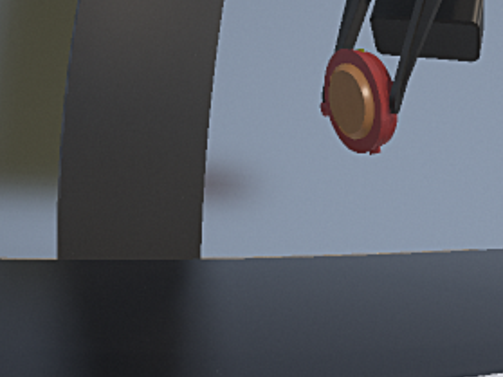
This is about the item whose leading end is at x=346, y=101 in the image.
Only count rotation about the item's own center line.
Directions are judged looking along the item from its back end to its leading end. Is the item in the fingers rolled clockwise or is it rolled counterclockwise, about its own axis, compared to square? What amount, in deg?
clockwise, 18.3 degrees
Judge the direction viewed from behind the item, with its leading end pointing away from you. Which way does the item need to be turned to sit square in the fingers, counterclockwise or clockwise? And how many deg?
counterclockwise, 18.3 degrees
